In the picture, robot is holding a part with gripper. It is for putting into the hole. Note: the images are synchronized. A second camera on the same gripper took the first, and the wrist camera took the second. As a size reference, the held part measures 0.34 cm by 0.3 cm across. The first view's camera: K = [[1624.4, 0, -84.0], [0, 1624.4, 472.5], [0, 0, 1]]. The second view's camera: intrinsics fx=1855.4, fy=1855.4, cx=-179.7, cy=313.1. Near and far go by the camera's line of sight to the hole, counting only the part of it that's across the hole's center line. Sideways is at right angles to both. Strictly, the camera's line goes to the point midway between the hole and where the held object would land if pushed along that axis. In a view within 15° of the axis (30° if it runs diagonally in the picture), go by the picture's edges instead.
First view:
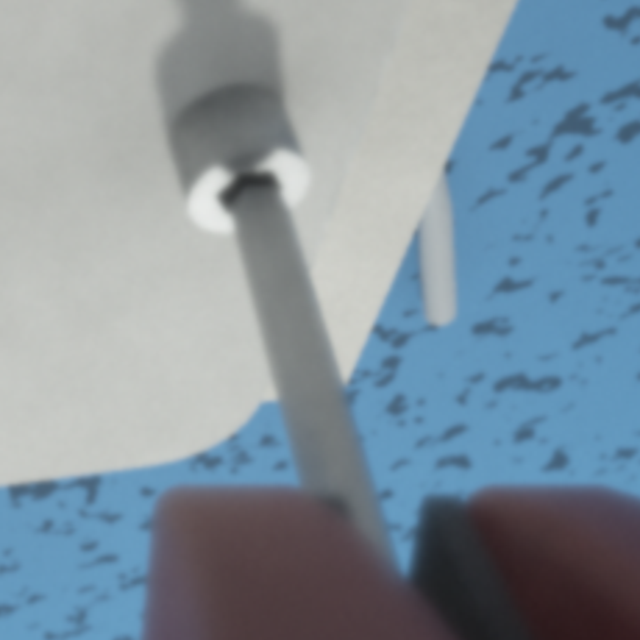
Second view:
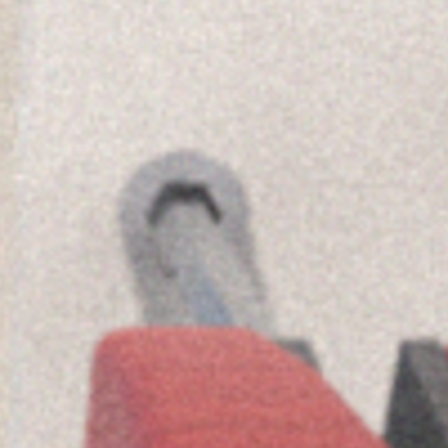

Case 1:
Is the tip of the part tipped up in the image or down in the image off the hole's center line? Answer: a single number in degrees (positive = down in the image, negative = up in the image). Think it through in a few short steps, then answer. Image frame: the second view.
Tip at (184,229)
10 mm back along its center line: (222,298)
If it were straight, that would be at (190,236)
The difference has a component of 62.0 px down in the image
At about 20.59 px/mm, that's 62.0 / 20.59 = 3.0 mm
Its rear end leans asin(3.0 / 10) = 17° that way, so its tip points up in the image
Answer: -17
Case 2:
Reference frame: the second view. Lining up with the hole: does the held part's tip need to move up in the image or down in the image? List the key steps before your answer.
Tip at (184,229), hole at (183,215)
Gap along the axis ≈ 1.6 mm
Pushed straight in, it lands at (183,228)
Its miss has a component of 12.7 px down in the image
Scale that way ≈ 18.36 px/mm
Offset = 12.7 / 18.36 = 0.7 mm
Answer: Up
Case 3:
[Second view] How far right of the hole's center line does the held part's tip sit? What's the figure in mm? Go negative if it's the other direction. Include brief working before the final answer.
Tip at (184,229), hole at (183,215)
Gap along the axis ≈ 1.6 mm
Pushed straight in, it lands at (183,228)
Its miss has a component of 0.6 px right
Scale that way ≈ 18.68 px/mm
Offset = 0.6 / 18.68 = 0.0 mm
Answer: 0.0
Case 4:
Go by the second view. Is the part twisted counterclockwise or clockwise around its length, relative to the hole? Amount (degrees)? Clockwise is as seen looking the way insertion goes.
0°
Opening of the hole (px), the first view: (248,192)
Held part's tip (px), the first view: (258,206)
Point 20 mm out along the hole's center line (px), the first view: (351,486)
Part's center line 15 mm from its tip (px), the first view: (304,369)
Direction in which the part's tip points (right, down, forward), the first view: [0.00, -0.67, 0.74]
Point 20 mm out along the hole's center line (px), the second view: (196,228)
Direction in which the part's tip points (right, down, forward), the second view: [0.00, -0.38, 0.93]
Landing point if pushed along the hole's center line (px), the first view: (250,184)
